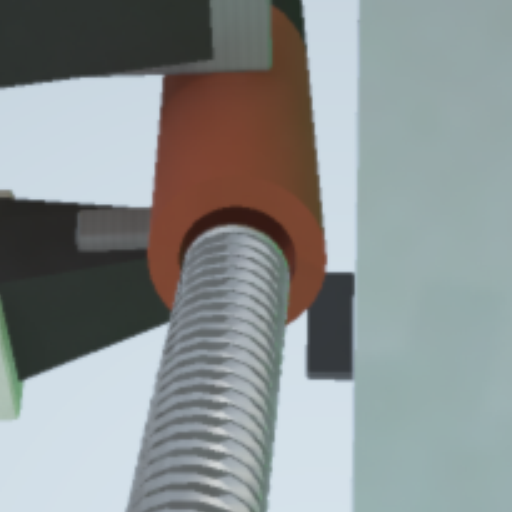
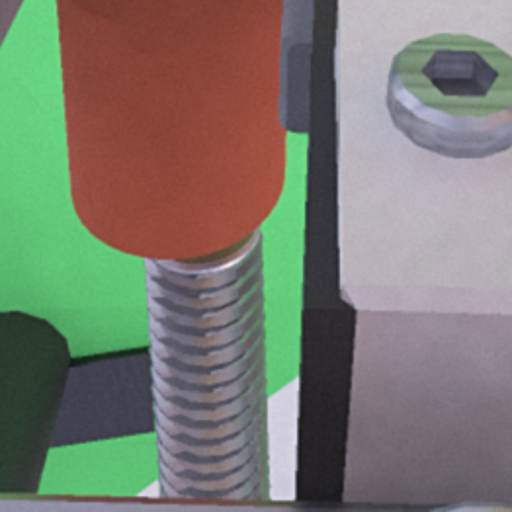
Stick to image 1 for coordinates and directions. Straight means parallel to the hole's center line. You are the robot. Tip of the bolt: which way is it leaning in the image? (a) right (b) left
a
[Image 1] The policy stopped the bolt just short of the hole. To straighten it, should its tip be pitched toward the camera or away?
Its tip should be pitched toward the camera.
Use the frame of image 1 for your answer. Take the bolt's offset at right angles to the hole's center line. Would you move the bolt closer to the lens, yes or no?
No
